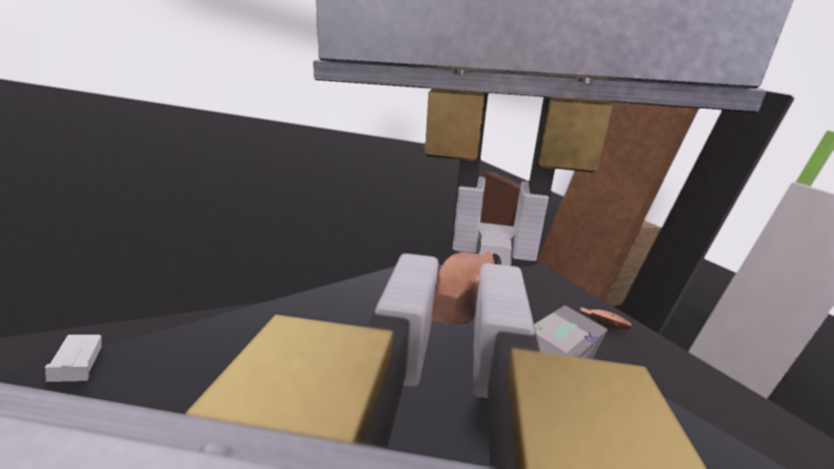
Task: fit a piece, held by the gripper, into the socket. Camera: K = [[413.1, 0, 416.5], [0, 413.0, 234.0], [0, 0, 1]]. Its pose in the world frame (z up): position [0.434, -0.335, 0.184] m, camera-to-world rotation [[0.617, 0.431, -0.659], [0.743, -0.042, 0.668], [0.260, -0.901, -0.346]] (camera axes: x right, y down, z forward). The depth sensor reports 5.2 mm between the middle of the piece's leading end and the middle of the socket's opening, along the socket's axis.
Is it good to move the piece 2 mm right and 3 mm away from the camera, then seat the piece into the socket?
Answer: Not yet. Swing the piece's back end 8.7° right and 7.8° away from the camera, pivoting on its tip. Then make that move, and guide it straight in.
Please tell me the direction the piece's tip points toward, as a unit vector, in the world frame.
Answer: [-0.47, 0.87, -0.13]
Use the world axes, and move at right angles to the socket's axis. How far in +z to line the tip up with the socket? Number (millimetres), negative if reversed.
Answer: -2
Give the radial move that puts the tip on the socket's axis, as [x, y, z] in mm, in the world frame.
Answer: [2.1, 1.6, -2.1]
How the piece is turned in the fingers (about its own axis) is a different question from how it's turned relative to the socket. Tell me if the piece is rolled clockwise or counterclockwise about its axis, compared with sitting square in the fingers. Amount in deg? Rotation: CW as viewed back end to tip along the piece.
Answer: Clockwise, 1.0°
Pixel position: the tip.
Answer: [487, 260]
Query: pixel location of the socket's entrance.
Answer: [493, 264]
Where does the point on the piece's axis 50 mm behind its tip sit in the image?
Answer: [445, 307]
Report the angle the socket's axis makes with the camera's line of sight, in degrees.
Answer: 19.5°
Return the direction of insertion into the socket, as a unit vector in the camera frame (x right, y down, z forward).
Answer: [0.18, -0.27, 0.95]
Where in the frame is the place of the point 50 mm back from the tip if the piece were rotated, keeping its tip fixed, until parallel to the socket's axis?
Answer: [482, 342]
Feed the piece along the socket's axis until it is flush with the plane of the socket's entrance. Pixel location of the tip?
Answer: [487, 255]
